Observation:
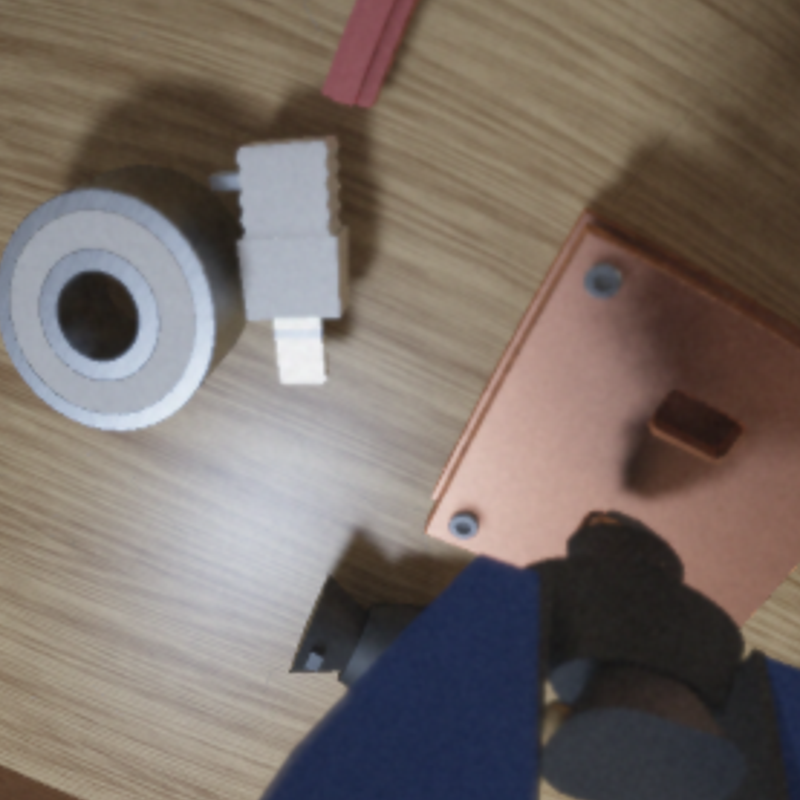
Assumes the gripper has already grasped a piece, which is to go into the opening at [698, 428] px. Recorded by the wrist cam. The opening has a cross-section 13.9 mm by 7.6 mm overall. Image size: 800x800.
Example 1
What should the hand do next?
Tilt the piece's rear end 3° away from the camera, pivoting on its tip. Turn it 3° clockwise, as seen from its rear end. Move the piece 14.7 mm right and 12.3 mm toward the camera. Then slide it straight in.
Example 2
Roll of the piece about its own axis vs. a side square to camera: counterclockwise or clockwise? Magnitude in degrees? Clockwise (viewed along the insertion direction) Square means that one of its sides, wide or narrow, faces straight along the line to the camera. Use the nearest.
32° clockwise
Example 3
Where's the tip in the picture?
(622, 521)
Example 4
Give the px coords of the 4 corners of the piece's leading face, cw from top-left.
(611, 507), (642, 521), (633, 535), (602, 522)
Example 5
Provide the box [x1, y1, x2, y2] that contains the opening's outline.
[648, 390, 747, 464]
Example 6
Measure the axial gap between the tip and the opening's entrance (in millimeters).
4.5
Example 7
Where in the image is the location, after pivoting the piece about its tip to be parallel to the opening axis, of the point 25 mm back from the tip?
(632, 626)
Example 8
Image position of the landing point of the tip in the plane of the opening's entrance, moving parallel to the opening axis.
(621, 506)
